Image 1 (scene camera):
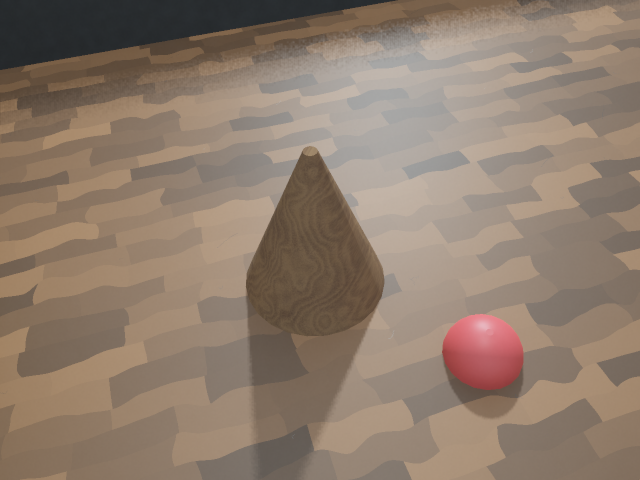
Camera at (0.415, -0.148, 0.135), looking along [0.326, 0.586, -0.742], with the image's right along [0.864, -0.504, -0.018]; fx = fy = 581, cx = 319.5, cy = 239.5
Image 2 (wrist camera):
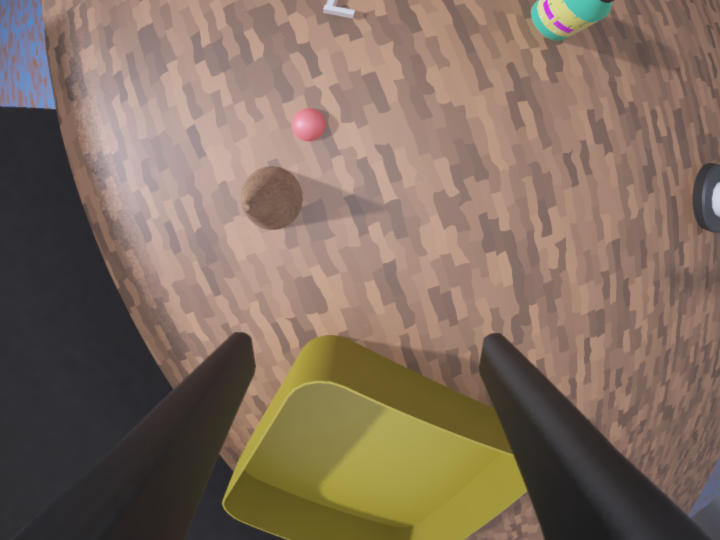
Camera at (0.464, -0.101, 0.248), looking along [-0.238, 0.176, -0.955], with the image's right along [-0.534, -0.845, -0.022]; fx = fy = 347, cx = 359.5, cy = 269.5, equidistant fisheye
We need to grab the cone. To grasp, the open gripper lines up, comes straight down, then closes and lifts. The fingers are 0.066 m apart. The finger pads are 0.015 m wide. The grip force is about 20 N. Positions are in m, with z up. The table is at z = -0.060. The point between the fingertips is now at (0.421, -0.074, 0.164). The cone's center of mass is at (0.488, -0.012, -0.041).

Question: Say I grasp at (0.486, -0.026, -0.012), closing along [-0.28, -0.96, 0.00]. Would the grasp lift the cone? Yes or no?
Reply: Yes
